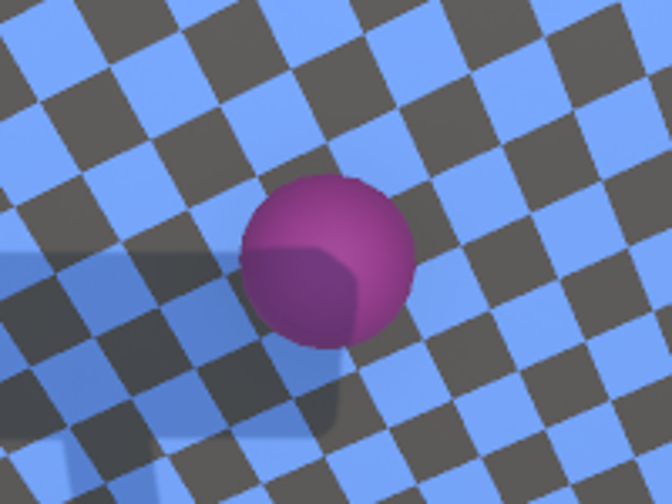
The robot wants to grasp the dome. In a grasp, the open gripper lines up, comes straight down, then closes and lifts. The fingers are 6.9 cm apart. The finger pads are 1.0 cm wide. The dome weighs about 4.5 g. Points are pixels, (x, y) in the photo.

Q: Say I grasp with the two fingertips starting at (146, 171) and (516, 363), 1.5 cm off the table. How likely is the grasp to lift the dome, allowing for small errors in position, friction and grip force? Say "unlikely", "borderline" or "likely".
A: unlikely
